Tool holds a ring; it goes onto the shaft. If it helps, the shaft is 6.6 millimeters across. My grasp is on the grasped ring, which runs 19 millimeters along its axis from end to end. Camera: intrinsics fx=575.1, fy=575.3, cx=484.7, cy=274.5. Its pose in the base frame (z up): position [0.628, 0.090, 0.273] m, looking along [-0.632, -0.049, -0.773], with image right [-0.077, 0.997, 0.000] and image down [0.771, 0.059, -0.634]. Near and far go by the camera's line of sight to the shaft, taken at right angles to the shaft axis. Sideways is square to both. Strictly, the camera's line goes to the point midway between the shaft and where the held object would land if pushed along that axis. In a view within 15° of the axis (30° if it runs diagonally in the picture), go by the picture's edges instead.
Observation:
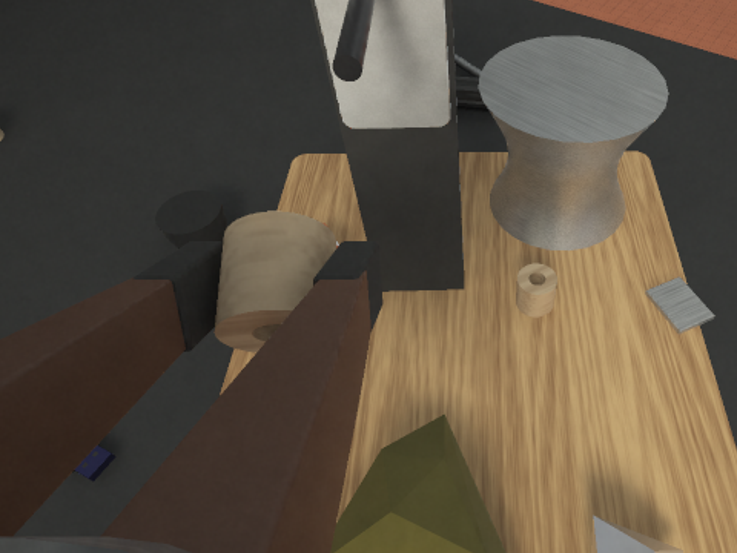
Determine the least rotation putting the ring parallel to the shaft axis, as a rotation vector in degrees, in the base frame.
[1, -12, -5]
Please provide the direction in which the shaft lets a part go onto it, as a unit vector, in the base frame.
[-0.99, -0.11, 0.00]
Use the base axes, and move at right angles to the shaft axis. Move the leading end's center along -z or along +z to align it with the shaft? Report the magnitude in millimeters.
9 mm +z
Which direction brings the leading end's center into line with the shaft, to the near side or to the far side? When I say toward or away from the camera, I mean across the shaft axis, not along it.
Near side
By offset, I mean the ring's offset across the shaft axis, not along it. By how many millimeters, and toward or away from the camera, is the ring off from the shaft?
12 mm away from the camera.
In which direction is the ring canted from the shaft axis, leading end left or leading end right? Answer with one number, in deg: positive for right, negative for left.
-9.3
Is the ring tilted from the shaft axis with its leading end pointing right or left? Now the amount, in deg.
9.3 degrees left
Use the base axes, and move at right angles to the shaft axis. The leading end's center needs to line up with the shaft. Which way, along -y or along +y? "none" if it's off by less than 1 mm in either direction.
+y
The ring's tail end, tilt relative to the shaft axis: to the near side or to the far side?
Far side
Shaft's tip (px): (347, 68)
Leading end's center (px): (281, 240)
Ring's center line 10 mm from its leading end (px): (279, 287)
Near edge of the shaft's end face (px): (350, 56)
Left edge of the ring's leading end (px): (224, 234)
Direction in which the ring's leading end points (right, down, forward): [-0.12, -0.88, 0.45]
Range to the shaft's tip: 14.2 cm
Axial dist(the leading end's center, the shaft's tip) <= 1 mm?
No
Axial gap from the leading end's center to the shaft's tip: 44 mm
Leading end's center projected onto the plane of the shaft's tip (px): (316, 105)
